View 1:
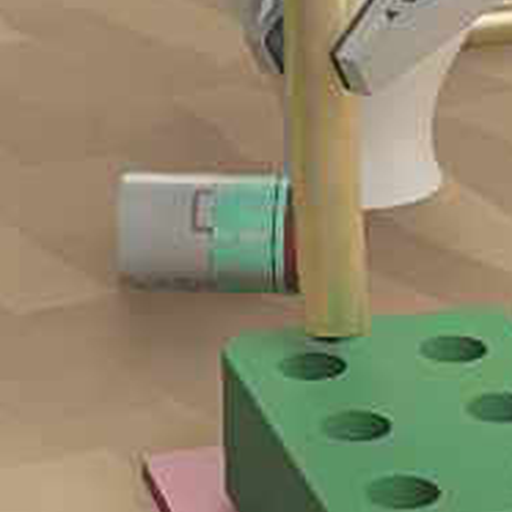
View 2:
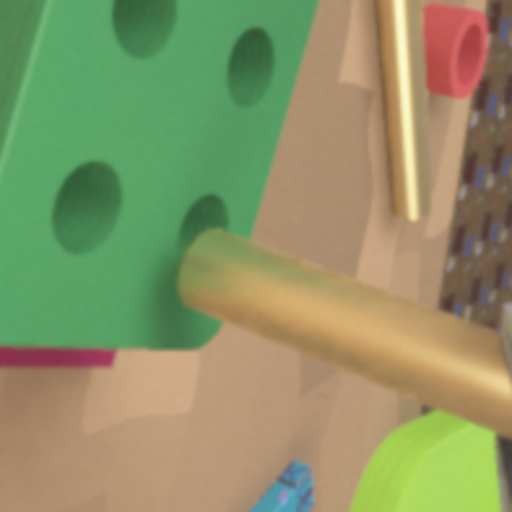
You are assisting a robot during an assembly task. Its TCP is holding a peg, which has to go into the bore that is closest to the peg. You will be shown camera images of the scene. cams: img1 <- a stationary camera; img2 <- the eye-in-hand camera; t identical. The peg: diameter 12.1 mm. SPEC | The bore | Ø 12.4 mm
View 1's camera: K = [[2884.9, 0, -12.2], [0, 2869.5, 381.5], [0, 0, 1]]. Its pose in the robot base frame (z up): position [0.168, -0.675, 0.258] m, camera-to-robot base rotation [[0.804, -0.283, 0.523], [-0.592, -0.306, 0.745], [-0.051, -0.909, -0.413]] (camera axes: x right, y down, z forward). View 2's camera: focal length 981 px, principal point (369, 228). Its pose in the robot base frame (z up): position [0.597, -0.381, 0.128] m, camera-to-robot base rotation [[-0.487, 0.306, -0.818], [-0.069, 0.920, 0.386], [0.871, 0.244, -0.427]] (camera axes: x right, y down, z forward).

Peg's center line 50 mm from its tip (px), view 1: (319, 70)
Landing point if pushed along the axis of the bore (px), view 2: (174, 257)
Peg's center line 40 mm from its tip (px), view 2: (440, 360)
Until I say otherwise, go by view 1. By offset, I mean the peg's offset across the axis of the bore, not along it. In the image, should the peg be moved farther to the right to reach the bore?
No
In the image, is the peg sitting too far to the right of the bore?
Yes
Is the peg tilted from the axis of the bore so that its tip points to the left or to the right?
Right
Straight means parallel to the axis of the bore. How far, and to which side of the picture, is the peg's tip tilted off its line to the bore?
3.0° to the right
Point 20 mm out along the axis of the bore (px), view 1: (311, 263)
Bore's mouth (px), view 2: (203, 233)
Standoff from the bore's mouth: 3.6 mm
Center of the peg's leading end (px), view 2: (193, 263)
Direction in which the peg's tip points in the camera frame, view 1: [0.10, 0.92, 0.37]
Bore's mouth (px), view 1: (312, 366)
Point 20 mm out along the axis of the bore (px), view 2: (314, 268)
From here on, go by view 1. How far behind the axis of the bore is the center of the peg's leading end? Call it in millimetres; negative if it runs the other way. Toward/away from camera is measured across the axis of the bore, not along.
5.7
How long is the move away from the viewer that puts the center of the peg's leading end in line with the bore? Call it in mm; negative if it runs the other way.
-5.7
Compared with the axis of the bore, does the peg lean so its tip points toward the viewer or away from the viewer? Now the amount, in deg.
Toward, 2.2°
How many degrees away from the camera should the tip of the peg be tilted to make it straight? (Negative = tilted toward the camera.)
2.2°
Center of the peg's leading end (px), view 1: (335, 335)
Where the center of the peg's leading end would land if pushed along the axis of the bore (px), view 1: (335, 353)
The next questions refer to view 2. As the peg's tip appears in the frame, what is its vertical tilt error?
Tip tilted up
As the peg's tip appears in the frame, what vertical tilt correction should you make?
Tip tilted down
